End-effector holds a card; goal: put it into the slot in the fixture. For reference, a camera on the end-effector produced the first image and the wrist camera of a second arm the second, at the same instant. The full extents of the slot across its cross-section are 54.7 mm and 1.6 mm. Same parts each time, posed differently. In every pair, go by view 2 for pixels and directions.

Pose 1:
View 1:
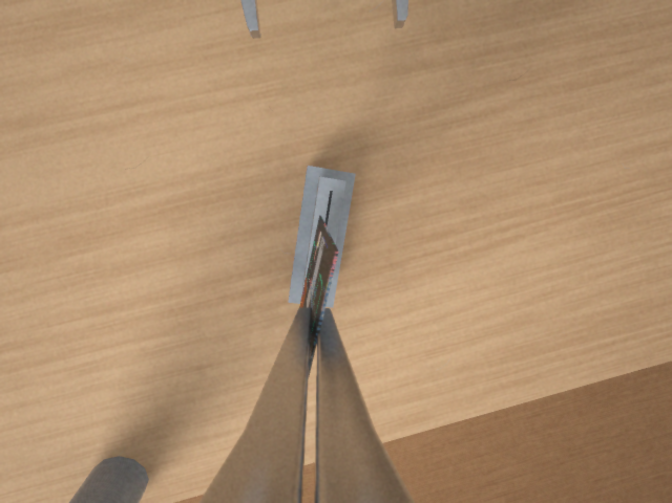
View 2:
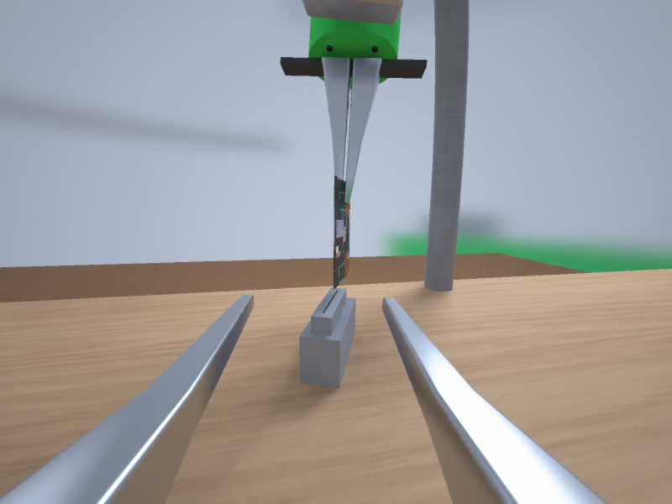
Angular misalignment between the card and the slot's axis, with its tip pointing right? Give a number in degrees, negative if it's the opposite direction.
0
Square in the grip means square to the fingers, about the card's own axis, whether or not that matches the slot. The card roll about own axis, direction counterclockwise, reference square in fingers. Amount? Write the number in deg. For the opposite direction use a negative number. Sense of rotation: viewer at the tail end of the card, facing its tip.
-10
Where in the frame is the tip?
(342, 281)
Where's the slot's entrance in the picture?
(331, 300)
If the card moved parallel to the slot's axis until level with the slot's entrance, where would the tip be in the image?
(341, 295)
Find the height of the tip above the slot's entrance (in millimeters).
13.4

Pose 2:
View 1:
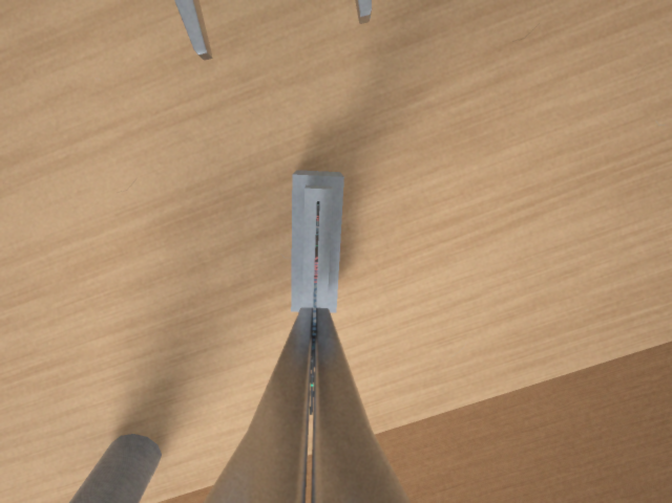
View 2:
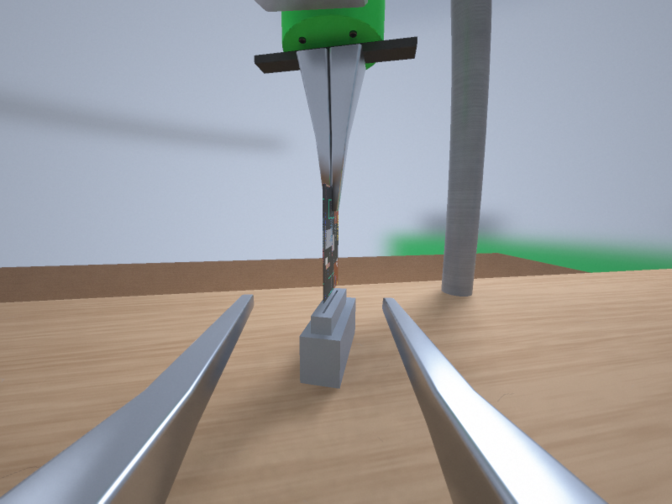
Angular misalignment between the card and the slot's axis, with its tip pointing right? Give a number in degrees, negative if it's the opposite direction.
0
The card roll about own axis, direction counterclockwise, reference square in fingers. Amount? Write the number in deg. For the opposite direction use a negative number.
0
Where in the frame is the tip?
(331, 292)
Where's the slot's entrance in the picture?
(331, 300)
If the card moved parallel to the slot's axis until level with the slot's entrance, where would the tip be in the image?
(331, 300)
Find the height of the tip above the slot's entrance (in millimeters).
7.2
